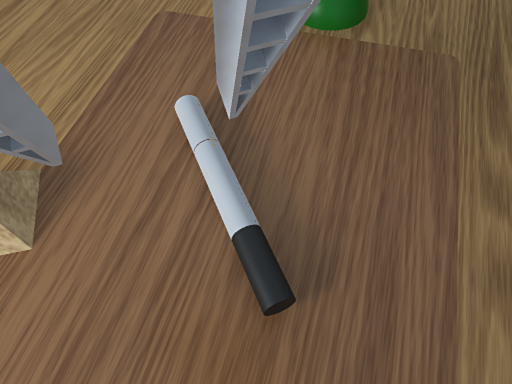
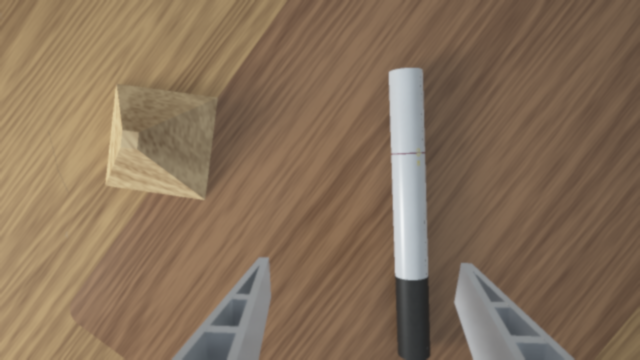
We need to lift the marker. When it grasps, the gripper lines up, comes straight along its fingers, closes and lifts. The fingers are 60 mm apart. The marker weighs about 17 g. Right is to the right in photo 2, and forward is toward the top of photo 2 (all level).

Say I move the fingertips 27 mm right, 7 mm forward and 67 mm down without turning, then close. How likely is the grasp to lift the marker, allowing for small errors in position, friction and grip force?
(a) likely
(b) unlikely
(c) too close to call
c
